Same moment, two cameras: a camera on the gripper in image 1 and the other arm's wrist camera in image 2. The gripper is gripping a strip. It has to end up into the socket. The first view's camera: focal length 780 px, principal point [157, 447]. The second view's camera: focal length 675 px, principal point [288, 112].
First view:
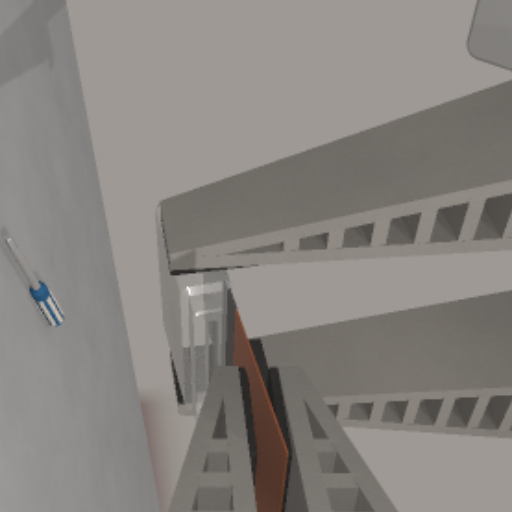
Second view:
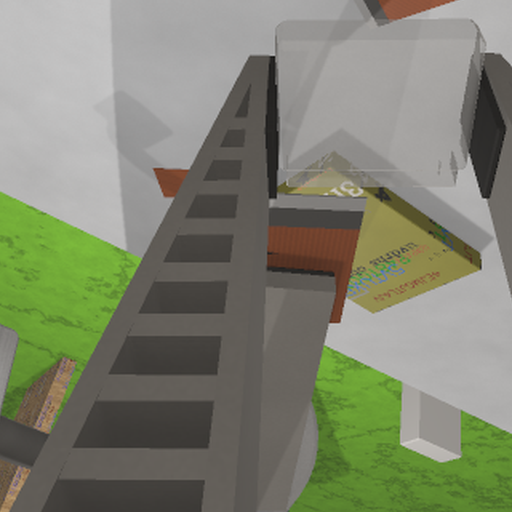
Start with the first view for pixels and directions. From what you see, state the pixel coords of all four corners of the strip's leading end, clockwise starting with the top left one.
[223, 279], [225, 279], [222, 388], [219, 388]
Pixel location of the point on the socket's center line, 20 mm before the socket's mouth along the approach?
[235, 444]
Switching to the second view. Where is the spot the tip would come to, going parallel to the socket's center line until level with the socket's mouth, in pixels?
[302, 179]
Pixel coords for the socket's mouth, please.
[369, 176]
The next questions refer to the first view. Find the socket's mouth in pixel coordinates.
[213, 372]
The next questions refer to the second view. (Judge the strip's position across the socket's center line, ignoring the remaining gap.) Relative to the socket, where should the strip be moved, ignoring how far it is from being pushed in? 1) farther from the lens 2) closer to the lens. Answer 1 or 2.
1
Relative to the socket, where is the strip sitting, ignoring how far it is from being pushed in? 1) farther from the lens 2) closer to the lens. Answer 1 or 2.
2
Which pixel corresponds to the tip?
[302, 194]
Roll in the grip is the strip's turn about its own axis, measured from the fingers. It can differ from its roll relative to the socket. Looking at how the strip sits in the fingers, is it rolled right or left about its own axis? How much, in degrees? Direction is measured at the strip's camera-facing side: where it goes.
1 degree left
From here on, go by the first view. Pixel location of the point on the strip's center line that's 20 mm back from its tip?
[244, 406]
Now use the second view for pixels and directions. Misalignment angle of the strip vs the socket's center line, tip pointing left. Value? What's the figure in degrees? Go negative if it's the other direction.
-6
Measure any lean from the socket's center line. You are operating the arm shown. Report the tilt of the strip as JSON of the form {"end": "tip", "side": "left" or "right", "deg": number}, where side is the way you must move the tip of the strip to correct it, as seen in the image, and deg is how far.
{"end": "tip", "side": "left", "deg": 6}
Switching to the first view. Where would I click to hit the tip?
[222, 337]
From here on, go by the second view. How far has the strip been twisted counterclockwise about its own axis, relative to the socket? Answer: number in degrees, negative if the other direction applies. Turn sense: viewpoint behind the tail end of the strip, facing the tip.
-2
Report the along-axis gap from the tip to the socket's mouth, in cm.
0.4
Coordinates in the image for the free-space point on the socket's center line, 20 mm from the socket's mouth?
[365, 241]
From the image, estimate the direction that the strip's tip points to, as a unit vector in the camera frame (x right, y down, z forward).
[0.09, -0.80, -0.59]
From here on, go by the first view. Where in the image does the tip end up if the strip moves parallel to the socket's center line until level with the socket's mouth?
[217, 322]
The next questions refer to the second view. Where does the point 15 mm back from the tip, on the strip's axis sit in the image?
[296, 241]
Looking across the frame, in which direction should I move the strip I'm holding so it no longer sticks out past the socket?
To the right.
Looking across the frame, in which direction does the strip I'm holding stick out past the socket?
To the left.
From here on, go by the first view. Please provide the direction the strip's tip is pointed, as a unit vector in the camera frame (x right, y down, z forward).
[-0.14, -0.72, 0.68]
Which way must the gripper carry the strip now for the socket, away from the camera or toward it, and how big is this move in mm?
Away from the camera, 14 mm.
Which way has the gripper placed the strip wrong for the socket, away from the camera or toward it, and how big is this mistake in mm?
Toward the camera, 14 mm.
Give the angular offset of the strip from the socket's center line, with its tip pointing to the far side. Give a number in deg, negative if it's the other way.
6
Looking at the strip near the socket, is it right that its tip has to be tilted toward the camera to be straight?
Yes
